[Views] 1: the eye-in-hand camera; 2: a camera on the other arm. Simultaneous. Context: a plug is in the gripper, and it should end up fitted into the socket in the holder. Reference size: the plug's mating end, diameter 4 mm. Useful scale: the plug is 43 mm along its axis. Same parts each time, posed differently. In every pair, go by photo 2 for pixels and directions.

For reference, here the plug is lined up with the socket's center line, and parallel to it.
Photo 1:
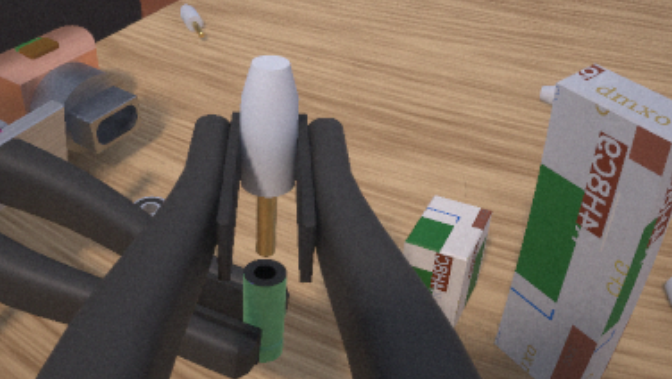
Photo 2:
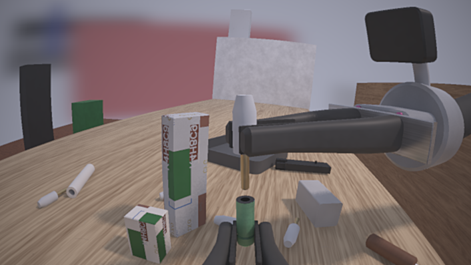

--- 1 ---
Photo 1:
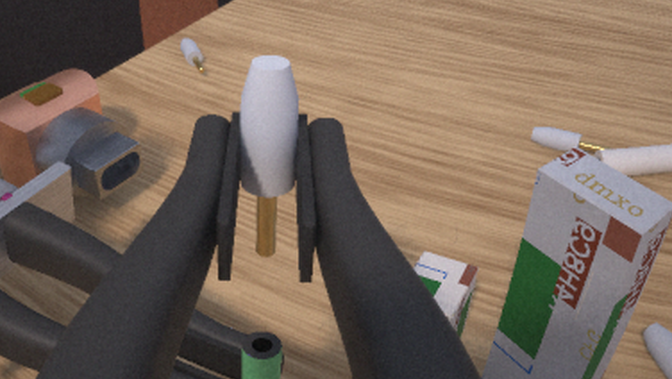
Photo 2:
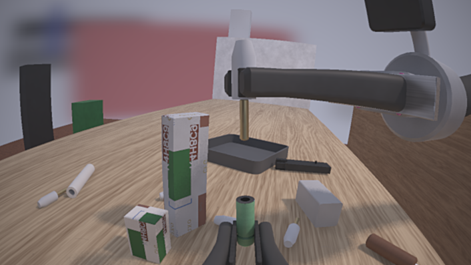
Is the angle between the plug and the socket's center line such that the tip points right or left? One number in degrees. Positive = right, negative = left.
0

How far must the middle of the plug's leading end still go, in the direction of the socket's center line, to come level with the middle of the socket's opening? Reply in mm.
29.1 mm

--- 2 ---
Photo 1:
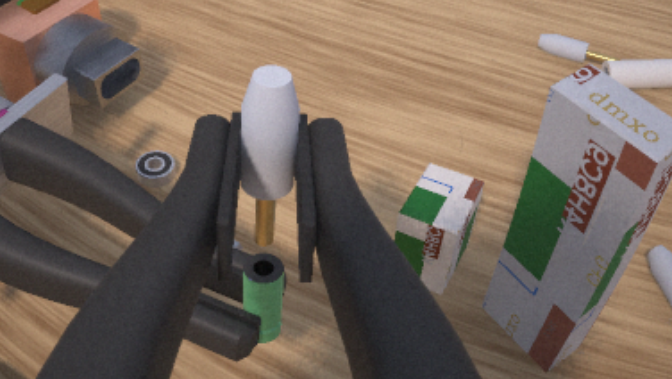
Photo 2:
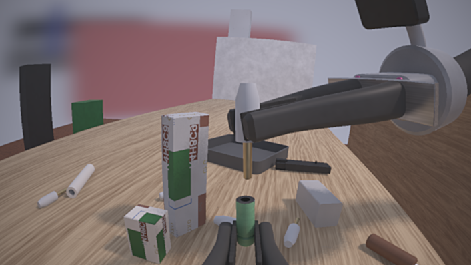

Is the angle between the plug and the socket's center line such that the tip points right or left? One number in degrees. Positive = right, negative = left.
-1

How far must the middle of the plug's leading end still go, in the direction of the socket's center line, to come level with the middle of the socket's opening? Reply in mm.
10.6 mm

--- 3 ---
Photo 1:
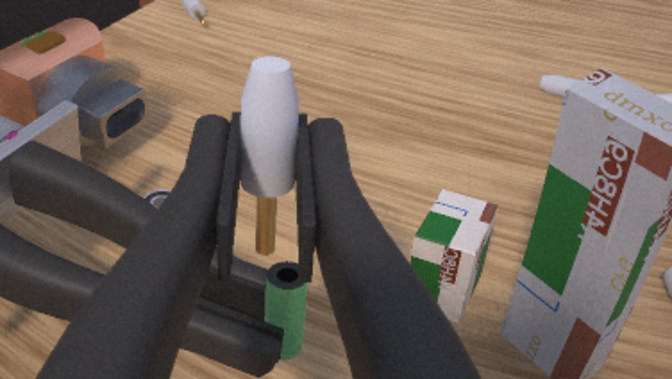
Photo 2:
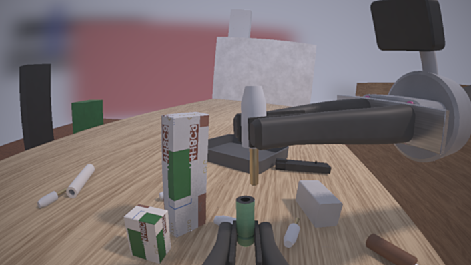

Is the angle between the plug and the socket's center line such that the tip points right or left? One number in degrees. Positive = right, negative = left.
+1

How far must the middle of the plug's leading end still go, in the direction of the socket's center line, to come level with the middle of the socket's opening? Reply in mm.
9.3 mm

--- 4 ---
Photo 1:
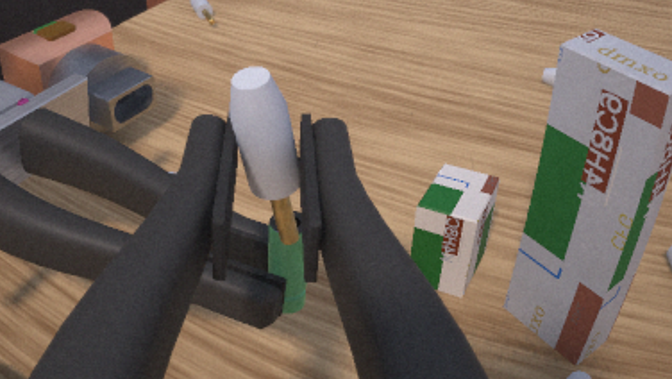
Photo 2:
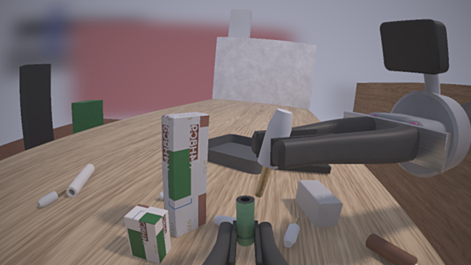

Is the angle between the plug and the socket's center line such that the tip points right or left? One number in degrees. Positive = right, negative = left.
-15

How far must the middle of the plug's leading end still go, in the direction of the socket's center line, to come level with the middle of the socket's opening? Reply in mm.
0.5 mm
